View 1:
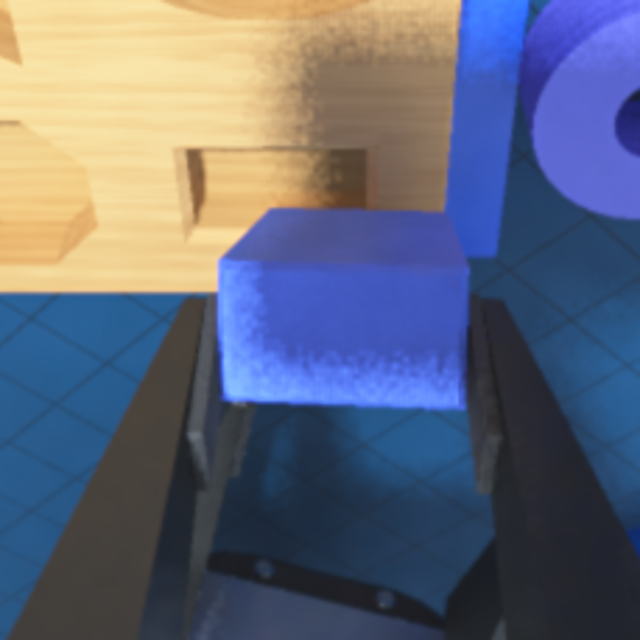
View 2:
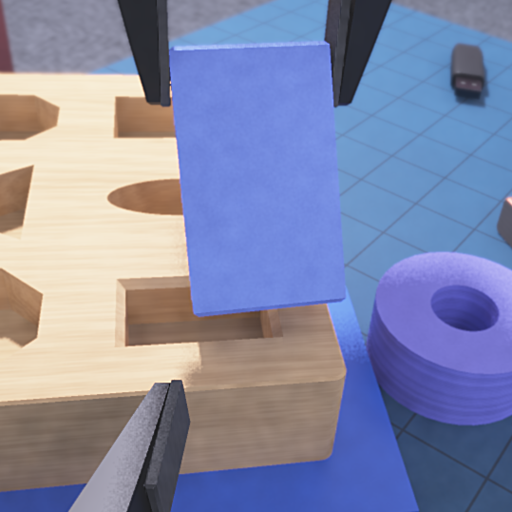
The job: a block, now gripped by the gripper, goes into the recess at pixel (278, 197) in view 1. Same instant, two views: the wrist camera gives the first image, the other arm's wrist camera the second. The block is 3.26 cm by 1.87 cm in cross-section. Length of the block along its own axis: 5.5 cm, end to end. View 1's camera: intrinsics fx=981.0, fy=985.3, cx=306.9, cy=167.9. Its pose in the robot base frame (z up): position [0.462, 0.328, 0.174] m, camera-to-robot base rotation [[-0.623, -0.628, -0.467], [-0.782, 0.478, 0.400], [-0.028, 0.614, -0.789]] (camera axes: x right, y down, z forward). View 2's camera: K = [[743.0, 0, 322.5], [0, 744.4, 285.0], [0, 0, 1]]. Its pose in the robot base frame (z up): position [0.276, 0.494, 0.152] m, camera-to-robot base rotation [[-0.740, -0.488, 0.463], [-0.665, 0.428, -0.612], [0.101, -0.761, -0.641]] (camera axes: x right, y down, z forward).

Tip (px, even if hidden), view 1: (357, 259)
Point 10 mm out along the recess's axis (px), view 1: (275, 233)
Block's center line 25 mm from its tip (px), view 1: (351, 287)
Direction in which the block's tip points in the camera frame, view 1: [0.09, -0.09, 0.99]
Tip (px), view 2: (266, 302)
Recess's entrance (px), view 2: (197, 307)
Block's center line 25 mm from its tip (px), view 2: (257, 190)
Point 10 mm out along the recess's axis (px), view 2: (197, 274)
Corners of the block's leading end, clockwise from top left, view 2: (196, 303), (325, 290), (341, 301), (198, 316)
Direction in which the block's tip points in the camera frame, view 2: [0.07, 0.99, 0.15]
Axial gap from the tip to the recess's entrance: 7.8 mm
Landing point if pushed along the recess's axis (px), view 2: (264, 328)
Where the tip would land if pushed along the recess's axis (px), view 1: (357, 231)

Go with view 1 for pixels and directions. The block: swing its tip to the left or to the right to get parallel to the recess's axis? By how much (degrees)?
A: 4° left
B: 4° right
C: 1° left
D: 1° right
A

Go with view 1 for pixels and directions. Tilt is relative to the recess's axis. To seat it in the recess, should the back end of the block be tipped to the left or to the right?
right

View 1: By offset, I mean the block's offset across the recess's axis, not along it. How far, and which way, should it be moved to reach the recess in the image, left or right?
15.1 mm left

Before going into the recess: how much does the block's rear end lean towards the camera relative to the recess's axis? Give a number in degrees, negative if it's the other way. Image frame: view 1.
33

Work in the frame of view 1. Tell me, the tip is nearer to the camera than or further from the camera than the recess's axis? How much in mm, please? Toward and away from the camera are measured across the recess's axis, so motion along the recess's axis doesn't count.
7.8 mm further

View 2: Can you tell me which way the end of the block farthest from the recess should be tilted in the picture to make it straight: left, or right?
Right

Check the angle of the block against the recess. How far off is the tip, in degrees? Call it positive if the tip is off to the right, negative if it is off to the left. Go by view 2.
+7°
